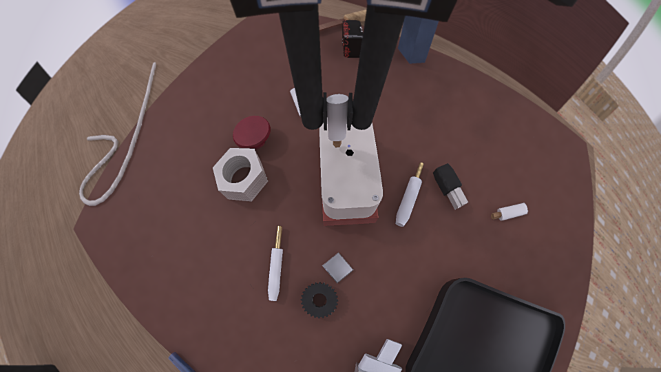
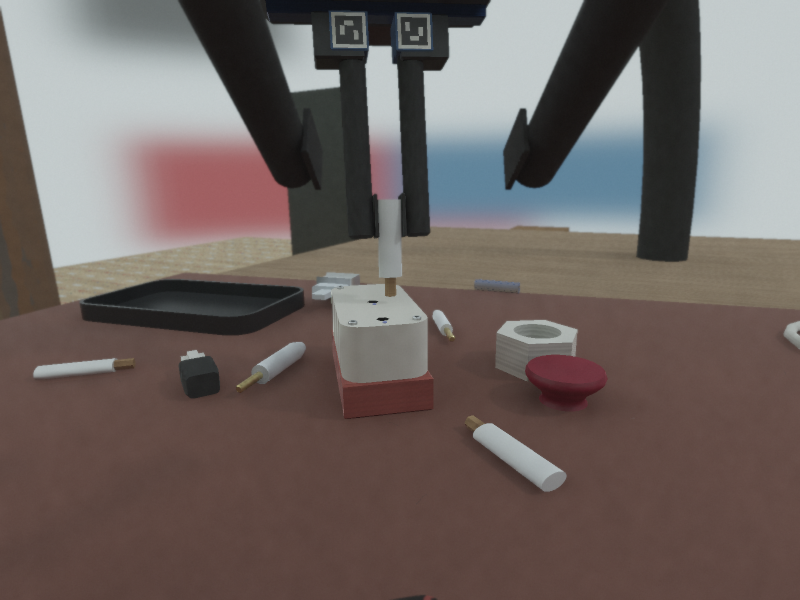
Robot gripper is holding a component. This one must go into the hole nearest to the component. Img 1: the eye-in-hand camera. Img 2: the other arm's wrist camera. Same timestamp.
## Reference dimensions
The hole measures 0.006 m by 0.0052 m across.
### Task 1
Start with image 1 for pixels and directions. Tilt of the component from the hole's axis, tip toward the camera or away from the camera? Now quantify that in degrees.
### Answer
Away, 2.2°

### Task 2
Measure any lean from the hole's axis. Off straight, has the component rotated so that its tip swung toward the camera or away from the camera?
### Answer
Away from the camera

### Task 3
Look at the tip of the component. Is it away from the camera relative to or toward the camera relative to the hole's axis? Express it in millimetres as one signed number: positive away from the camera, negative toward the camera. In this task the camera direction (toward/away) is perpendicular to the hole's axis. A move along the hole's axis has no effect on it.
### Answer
3.5

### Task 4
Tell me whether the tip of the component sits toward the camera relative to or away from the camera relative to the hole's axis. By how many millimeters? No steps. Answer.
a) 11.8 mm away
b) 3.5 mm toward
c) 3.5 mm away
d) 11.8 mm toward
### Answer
c

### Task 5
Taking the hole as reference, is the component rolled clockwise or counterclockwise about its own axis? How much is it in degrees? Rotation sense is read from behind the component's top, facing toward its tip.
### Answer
Unclear from this view: probably between 9.0° clockwise and 24.0° counterclockwise. A closer look or another angle would help.

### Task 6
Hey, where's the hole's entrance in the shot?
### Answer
(349, 152)

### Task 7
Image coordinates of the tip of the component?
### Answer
(337, 144)

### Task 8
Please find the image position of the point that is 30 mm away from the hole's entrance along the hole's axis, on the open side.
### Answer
(352, 126)

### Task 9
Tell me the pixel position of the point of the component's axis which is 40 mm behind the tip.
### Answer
(337, 106)

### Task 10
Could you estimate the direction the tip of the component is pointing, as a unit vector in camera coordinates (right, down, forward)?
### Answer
[0.02, 0.36, 0.93]

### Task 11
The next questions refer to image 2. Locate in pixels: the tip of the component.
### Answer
(390, 295)

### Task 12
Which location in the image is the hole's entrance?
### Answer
(372, 301)

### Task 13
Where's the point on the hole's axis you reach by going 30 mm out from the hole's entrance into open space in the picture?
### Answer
(371, 241)

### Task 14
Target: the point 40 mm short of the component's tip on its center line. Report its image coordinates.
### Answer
(389, 212)

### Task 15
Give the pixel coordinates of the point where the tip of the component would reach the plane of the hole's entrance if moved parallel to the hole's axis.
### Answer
(390, 303)

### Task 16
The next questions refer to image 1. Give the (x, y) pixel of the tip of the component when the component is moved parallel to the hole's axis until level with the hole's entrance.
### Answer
(337, 147)

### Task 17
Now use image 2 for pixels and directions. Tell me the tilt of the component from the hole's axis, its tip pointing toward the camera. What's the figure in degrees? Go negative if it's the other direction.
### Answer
2.2
